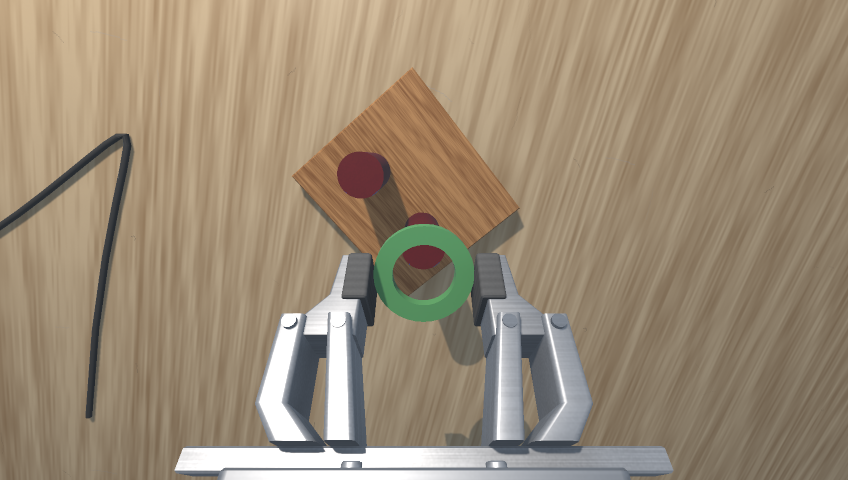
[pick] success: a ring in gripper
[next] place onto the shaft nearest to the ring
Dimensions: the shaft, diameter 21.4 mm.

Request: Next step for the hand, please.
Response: It's lined up and straight, so push it straight on.
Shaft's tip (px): x=423, y=248
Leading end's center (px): x=423, y=271
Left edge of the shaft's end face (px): x=401, y=250
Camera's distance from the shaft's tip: 16.7 cm
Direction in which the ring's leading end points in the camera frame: [-0.03, -0.24, 0.97]
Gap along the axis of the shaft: 36 mm
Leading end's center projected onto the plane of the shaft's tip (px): x=422, y=247
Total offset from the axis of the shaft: 1 mm
